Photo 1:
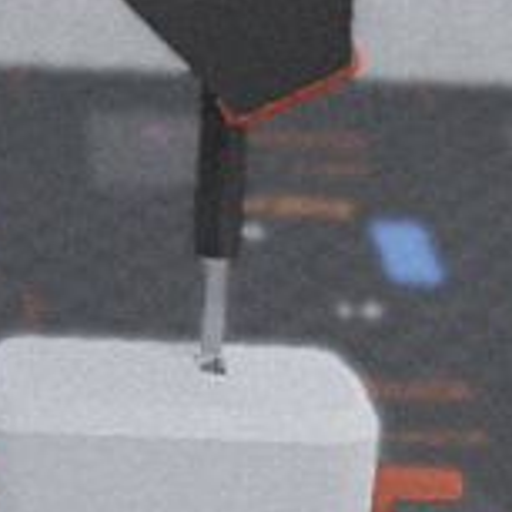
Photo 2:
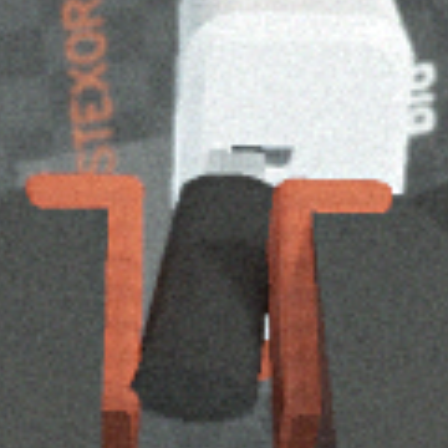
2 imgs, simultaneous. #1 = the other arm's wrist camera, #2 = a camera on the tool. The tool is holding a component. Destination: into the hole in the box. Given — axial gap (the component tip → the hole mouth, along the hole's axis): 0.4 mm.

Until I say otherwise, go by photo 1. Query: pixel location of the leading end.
(210, 349)
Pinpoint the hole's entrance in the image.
(210, 363)
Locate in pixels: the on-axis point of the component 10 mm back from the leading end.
(218, 209)
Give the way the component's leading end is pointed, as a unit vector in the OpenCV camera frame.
[-0.05, 0.96, 0.26]
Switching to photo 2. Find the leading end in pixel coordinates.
(237, 158)
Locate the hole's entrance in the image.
(262, 158)
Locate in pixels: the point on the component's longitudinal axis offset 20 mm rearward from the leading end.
(215, 273)
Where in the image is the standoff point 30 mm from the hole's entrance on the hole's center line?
(290, 347)
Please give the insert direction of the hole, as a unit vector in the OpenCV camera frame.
[0.02, -0.45, 0.89]
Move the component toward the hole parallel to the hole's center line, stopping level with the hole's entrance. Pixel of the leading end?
(237, 156)
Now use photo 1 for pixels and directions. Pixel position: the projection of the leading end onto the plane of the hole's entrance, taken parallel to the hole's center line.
(210, 355)
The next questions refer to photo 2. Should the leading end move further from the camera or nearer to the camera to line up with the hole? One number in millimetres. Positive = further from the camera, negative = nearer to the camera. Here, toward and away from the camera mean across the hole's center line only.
0
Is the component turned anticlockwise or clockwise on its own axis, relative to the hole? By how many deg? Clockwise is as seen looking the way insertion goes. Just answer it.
0 degrees
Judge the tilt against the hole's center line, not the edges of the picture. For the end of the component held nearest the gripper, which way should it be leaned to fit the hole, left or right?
right
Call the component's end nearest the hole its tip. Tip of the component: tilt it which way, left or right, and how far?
7° to the left
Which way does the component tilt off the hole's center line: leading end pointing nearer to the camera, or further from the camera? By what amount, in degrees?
1 degree further
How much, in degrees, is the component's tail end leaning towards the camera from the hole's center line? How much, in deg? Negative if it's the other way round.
1
